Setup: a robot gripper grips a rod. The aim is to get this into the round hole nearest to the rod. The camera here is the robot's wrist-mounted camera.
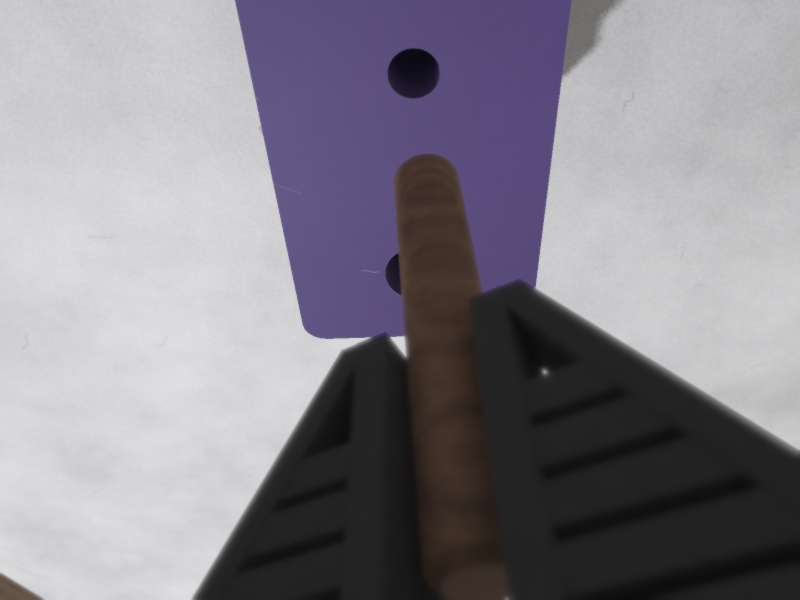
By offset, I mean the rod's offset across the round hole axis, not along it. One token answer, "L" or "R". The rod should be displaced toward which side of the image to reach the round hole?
L
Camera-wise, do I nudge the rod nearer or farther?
farther
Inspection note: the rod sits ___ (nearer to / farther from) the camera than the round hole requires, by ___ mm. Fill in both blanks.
Nearer to, 2.1 mm
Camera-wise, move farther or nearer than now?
Farther
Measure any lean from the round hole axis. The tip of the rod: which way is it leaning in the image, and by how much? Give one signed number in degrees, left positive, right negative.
3°
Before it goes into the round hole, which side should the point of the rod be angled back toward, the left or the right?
It should be angled back toward the right.
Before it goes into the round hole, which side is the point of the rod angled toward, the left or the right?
It's angled toward the left.
